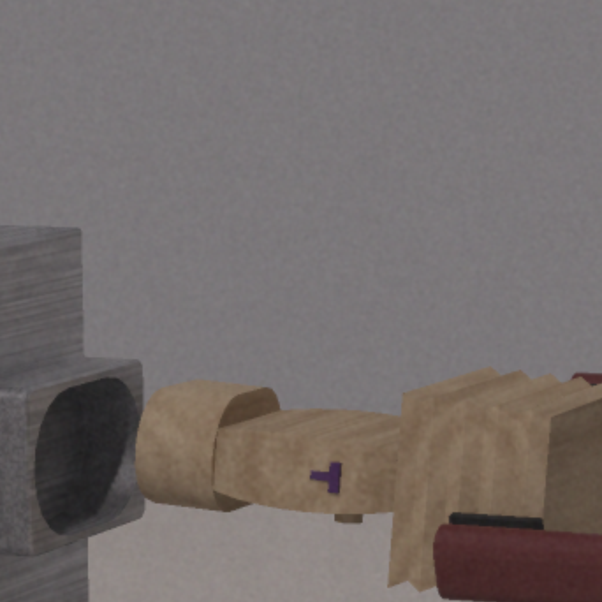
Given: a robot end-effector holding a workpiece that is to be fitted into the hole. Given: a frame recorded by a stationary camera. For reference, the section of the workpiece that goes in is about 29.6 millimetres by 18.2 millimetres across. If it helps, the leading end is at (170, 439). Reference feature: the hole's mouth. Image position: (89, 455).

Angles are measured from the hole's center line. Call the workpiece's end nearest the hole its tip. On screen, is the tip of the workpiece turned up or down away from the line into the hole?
up
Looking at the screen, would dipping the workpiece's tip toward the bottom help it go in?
Yes
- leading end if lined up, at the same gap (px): (115, 457)
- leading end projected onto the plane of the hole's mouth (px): (145, 438)
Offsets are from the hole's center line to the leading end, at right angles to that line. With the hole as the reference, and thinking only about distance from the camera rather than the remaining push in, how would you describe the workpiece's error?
Further from the camera than the target
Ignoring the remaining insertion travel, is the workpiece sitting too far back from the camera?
Yes.
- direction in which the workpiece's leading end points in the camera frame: [-0.96, -0.10, 0.27]
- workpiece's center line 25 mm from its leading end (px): (321, 458)
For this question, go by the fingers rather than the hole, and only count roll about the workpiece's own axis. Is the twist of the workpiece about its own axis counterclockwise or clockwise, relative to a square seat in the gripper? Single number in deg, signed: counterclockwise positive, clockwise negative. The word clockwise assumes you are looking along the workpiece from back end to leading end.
-18
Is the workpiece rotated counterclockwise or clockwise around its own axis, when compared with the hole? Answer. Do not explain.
clockwise
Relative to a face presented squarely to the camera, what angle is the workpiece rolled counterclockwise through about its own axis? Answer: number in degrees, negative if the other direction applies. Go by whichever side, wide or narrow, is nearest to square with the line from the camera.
9
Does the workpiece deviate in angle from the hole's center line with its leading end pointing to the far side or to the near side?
near side
